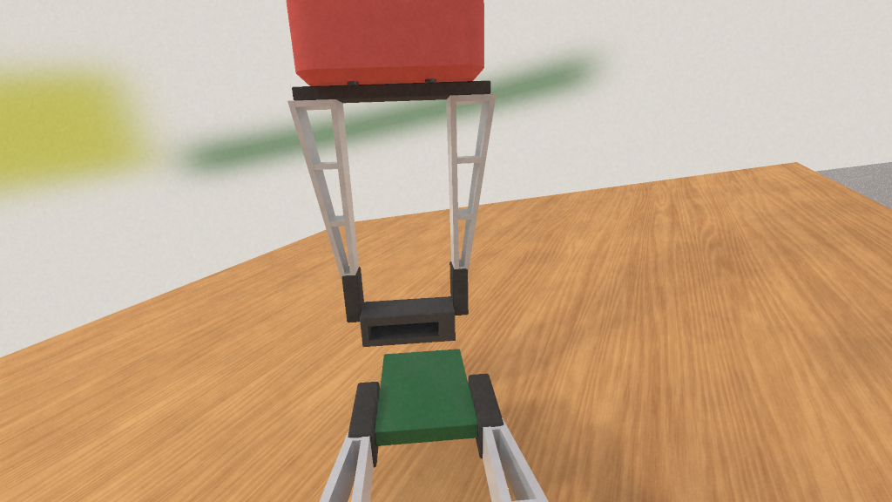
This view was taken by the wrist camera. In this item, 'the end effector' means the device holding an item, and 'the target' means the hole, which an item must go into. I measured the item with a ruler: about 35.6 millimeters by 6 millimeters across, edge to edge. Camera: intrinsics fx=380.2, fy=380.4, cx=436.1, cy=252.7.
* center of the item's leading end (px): (422, 356)
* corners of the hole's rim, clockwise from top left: (367, 326), (438, 321), (438, 335), (369, 340)
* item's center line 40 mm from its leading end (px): (425, 415)
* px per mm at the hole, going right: 1.9
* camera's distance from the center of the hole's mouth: 21.0 cm
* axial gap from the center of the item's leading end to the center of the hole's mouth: 27.4 mm
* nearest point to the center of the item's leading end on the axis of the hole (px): (402, 359)
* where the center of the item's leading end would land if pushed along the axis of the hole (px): (420, 329)

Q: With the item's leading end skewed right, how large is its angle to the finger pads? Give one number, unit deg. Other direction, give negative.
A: -0.2

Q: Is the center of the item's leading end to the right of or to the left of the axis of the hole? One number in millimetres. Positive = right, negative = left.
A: 9.2

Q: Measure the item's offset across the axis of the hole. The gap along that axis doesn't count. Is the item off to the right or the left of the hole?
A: It's off to the right.

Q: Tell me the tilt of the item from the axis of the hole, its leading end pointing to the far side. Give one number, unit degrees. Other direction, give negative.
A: 0.0

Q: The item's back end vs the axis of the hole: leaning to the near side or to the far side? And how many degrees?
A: 0.0 degrees

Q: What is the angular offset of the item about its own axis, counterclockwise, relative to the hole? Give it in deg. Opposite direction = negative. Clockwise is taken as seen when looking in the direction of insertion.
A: 0.0
